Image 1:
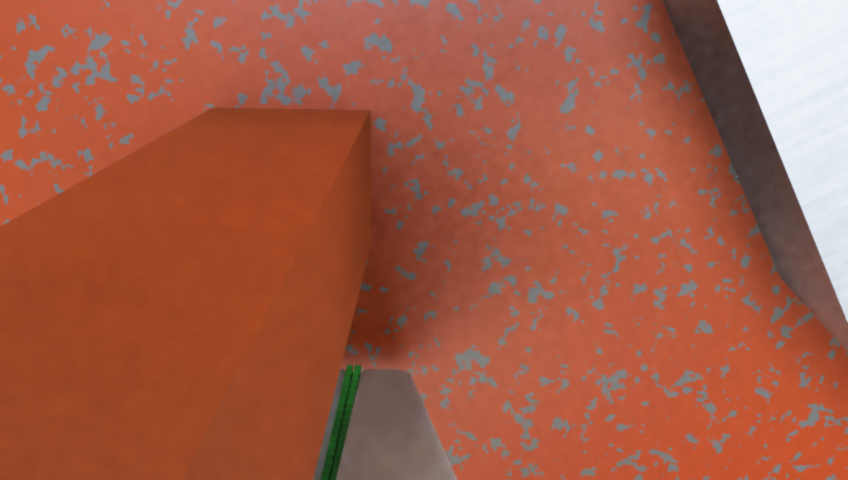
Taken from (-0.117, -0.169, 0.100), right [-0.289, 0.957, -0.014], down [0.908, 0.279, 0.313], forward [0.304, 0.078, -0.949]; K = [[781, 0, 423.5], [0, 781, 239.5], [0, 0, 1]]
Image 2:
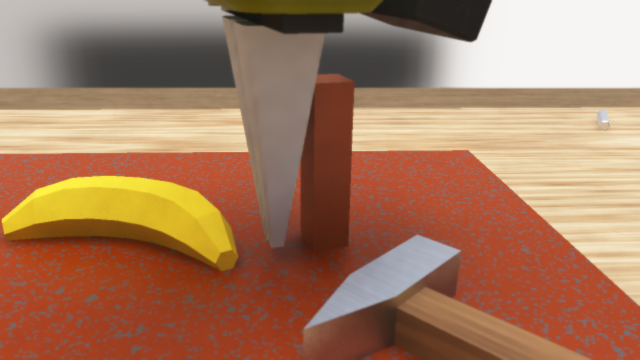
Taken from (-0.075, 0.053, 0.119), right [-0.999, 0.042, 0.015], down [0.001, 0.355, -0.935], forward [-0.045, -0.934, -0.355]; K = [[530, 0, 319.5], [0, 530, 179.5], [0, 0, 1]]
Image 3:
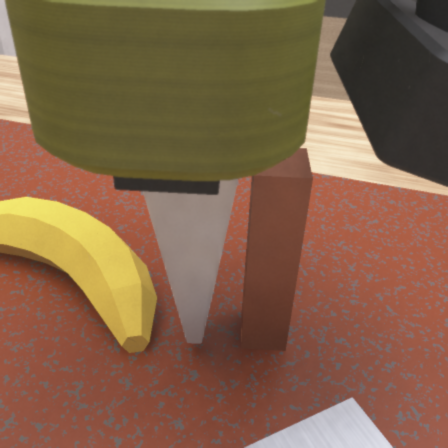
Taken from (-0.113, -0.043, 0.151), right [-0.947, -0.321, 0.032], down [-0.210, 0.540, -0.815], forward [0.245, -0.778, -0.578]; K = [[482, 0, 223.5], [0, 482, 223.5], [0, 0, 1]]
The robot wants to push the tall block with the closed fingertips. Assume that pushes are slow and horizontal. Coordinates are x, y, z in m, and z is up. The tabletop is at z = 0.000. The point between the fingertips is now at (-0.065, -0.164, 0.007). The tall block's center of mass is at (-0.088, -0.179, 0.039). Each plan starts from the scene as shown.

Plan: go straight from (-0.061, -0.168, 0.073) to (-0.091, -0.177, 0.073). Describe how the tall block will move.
It starts to tip over.

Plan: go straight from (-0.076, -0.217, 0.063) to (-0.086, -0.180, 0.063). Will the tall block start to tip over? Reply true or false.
true
